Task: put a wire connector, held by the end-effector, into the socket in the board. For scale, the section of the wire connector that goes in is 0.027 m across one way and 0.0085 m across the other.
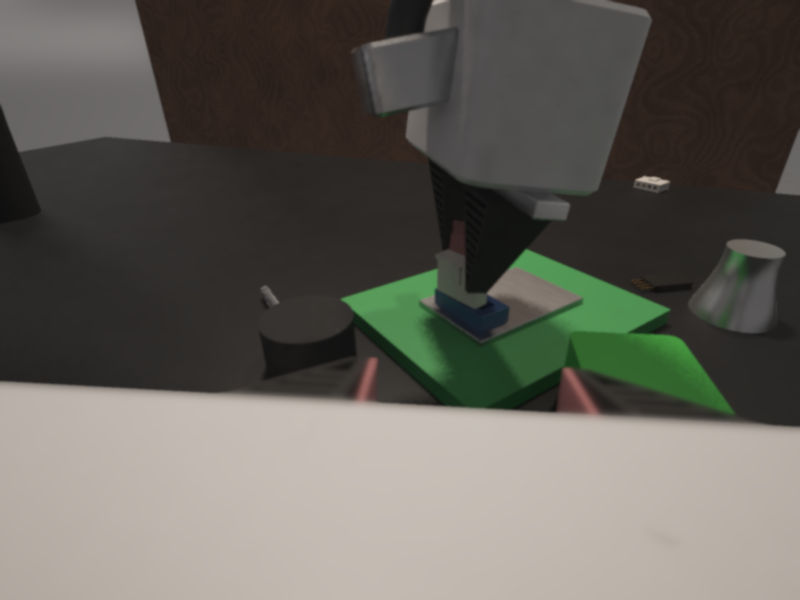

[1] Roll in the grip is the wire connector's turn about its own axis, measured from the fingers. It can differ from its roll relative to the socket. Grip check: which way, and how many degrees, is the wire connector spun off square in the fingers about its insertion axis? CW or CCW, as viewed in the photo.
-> CCW 26°
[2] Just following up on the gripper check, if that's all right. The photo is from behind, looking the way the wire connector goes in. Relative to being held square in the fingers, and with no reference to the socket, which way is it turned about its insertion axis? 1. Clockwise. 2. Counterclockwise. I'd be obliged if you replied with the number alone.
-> 2
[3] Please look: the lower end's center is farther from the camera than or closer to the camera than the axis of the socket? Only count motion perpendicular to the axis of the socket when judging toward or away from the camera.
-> Closer
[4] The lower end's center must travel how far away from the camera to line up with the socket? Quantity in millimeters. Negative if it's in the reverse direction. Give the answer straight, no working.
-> 8.0
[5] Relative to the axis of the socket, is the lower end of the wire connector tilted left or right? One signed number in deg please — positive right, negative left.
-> 1
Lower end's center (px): x=460, y=296
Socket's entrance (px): x=470, y=296
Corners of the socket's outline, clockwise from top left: x=447, y=289, x=460, y=284, x=495, y=305, x=482, y=310
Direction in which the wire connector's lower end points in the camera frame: [0.02, 0.87, 0.49]
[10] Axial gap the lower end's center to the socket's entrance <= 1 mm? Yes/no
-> No
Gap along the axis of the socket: 4.3 mm
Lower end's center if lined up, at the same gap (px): x=471, y=289
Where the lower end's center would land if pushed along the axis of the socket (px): x=460, y=303
